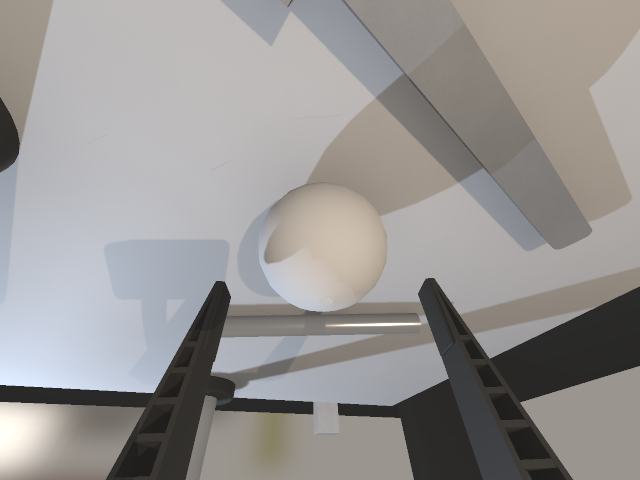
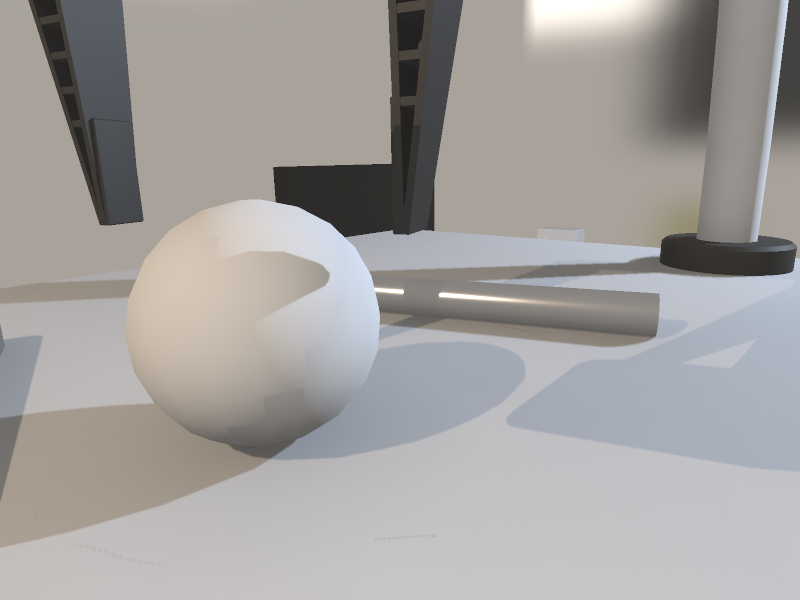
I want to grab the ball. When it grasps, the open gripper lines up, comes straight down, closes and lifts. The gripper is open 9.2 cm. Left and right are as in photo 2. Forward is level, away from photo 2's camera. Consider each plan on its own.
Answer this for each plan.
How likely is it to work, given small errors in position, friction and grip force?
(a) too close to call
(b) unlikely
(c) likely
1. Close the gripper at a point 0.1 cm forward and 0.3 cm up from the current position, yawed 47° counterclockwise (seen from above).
b
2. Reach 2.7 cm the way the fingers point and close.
c
